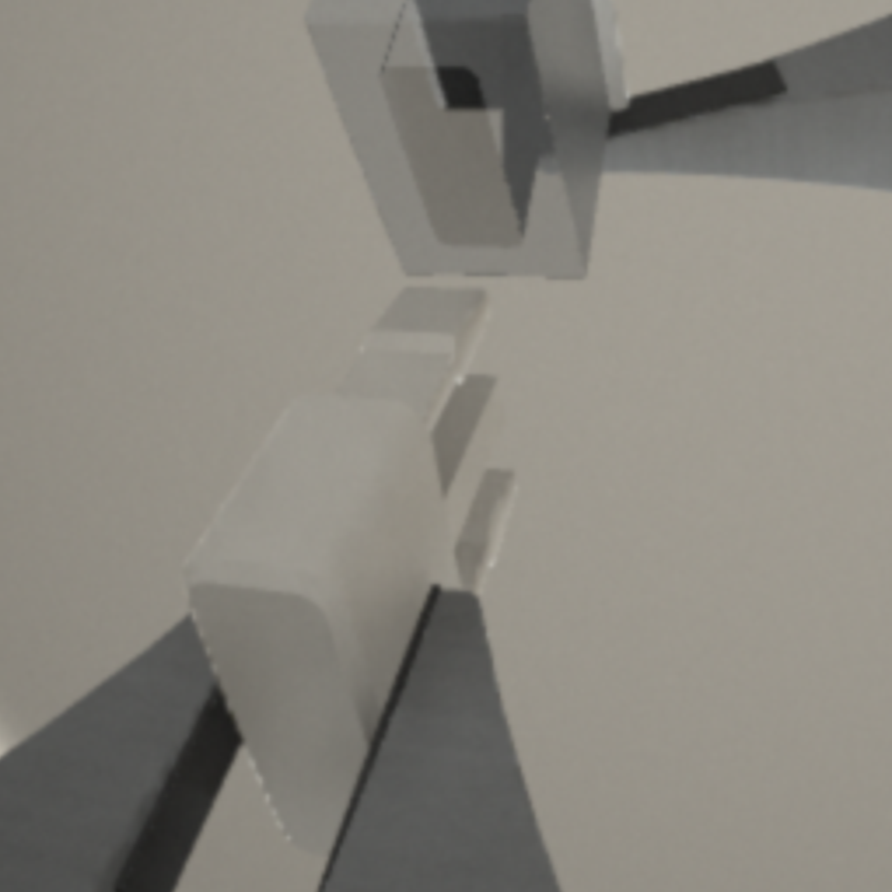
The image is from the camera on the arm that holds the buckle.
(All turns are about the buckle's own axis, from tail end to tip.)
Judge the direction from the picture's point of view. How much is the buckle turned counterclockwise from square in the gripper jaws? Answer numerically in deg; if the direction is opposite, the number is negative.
0
